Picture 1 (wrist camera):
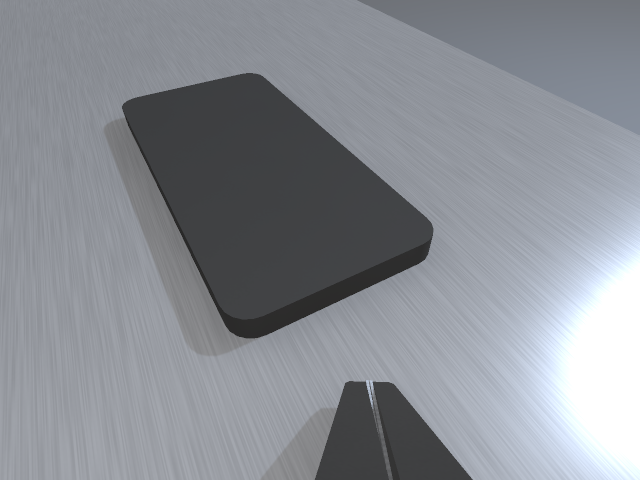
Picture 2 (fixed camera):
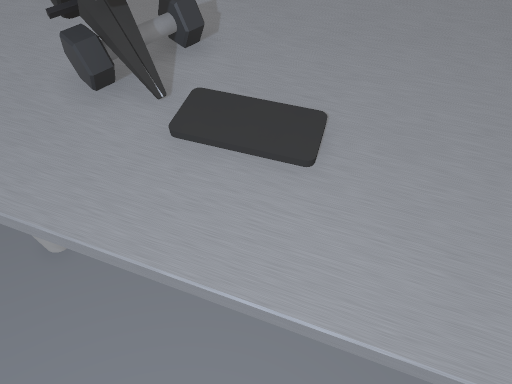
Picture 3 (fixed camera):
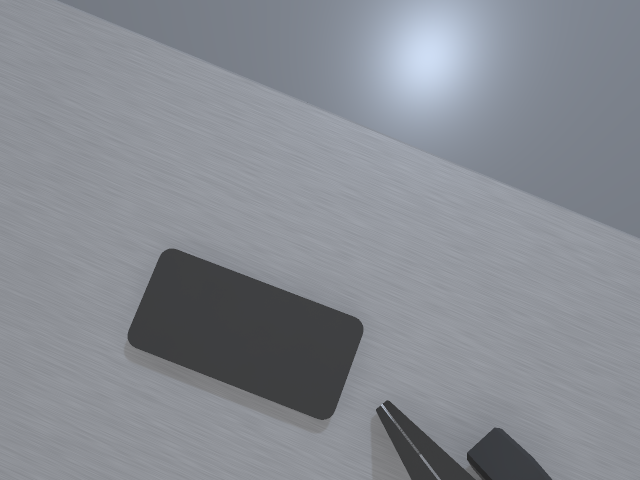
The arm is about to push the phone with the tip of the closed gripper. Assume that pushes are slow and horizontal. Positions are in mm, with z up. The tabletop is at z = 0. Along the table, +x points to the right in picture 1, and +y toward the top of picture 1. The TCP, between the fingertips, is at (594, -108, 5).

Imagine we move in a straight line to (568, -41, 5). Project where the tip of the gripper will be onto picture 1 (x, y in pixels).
(280, 213)

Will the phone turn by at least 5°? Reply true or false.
false
